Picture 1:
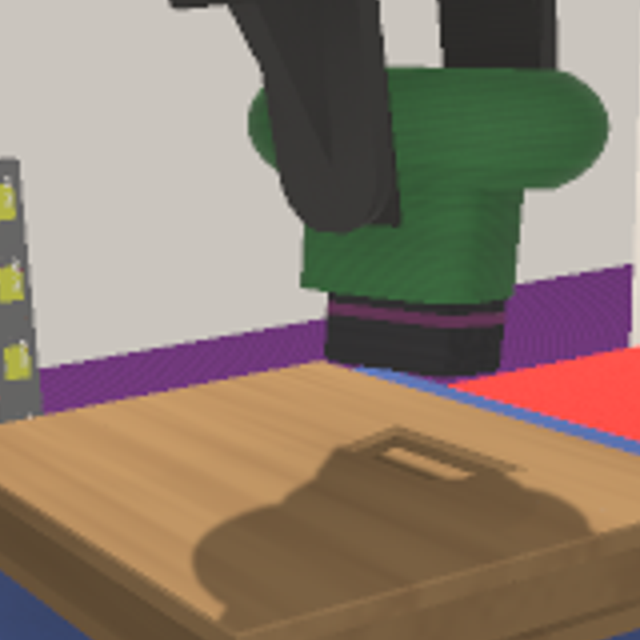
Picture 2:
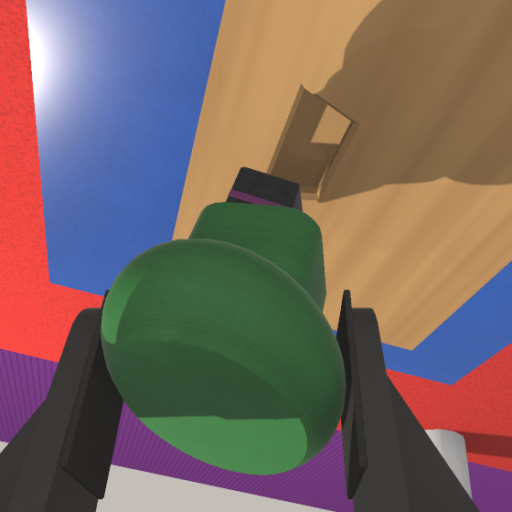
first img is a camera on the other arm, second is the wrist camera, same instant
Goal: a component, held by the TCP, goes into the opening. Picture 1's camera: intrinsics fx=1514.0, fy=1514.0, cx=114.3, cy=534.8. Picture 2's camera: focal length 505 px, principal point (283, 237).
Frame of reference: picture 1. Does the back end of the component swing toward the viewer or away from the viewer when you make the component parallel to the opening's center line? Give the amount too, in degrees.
4° toward
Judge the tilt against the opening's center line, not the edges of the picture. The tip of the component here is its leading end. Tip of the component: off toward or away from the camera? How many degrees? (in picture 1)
Toward, 4°
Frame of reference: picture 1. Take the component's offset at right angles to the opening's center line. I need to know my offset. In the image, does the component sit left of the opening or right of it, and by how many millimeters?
Left of it, 2.8 mm
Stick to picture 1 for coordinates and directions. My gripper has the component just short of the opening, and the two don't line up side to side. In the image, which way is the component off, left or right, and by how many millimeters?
Left, 2.8 mm
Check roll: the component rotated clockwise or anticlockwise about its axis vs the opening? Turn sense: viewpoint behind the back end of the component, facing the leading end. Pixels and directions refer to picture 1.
Anticlockwise
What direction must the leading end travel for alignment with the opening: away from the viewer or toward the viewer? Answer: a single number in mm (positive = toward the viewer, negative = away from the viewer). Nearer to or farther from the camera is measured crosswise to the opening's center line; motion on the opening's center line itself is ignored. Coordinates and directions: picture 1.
7.3
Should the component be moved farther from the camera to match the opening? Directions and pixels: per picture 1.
No
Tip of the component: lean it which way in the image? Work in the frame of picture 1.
Right
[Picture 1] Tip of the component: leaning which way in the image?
Left
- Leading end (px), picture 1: (400, 365)
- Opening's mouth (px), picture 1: (422, 454)
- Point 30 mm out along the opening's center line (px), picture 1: (420, 230)
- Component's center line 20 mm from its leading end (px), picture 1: (411, 217)
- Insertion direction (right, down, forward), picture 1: [0.08, 0.94, 0.33]
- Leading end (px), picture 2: (279, 218)
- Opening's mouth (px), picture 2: (307, 156)
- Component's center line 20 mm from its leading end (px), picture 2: (250, 306)
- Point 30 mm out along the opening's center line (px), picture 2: (292, 285)
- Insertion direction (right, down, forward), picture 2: [0.11, -0.75, 0.65]
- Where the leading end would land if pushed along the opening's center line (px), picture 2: (285, 180)
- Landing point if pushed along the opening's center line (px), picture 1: (401, 439)
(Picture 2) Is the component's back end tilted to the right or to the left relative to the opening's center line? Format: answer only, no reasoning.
Left
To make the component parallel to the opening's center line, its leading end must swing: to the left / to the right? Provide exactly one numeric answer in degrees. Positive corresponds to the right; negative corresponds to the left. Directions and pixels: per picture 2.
-7
